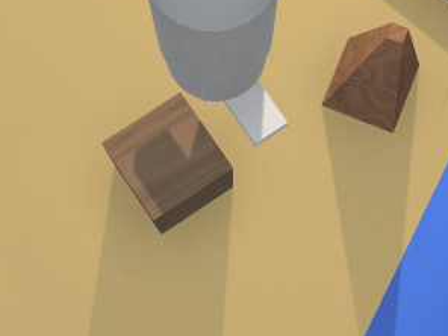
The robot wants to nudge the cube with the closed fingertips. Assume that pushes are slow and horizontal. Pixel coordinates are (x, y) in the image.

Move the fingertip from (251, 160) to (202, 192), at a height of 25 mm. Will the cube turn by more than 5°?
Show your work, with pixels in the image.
In the image, it goes mostly left.
The center of mass is at (170, 166).
The push's line passes below the center of mass.
Pushing left, below the center of mass, turns it clockwise.
Answer: Yes.
